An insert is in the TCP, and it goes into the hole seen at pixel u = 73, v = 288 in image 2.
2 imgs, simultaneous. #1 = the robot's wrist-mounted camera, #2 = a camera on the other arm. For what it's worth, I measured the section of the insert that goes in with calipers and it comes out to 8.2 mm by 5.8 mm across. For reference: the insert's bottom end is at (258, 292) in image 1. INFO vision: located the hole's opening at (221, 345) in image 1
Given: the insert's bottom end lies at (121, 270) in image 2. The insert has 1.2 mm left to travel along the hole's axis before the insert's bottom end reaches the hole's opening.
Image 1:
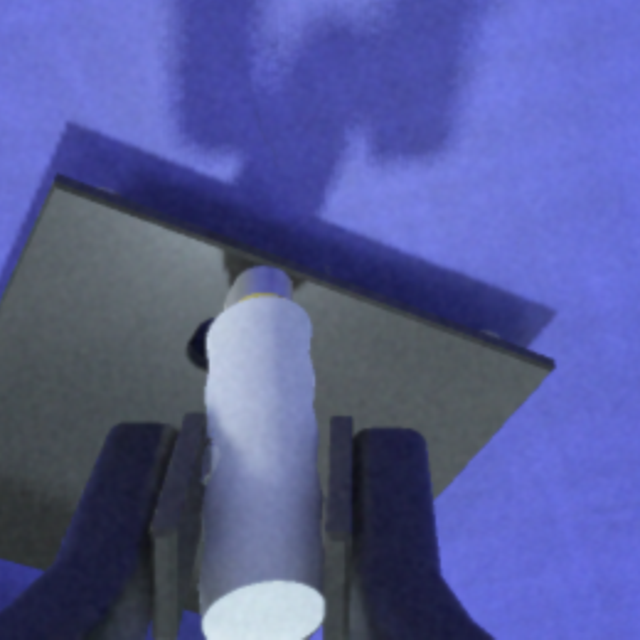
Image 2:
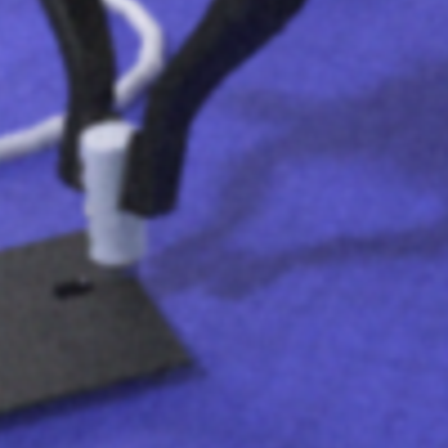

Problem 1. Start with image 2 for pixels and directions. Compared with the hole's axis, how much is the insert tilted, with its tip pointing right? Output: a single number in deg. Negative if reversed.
-2
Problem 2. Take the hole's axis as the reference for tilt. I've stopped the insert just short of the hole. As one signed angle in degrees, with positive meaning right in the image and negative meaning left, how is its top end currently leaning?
2°
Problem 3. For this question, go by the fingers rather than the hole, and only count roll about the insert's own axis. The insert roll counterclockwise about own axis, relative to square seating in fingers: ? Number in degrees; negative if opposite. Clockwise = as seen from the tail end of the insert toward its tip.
-23
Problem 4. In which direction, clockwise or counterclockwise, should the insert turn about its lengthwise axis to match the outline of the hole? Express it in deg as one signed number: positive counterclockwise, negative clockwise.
-2
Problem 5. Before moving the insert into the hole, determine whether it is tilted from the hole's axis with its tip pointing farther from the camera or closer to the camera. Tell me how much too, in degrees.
7° farther
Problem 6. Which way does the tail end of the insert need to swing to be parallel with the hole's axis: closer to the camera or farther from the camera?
farther
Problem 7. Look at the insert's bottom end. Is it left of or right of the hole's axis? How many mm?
10 mm right
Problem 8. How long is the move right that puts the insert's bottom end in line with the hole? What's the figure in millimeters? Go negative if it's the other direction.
-10
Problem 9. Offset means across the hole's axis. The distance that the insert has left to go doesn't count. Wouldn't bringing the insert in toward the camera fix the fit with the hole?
Yes
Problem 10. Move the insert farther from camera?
No
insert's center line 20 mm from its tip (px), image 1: (261, 476)
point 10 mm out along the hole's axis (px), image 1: (208, 426)
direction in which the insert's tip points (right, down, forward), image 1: [-0.10, -0.58, 0.81]
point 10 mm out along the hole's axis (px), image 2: (67, 244)
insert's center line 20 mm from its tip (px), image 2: (114, 187)
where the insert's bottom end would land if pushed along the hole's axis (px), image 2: (121, 275)
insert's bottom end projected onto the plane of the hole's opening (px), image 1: (259, 283)
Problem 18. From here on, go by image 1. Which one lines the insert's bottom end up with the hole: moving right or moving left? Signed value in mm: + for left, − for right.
3
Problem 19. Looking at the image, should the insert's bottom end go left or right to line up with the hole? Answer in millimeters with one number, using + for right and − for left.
-3
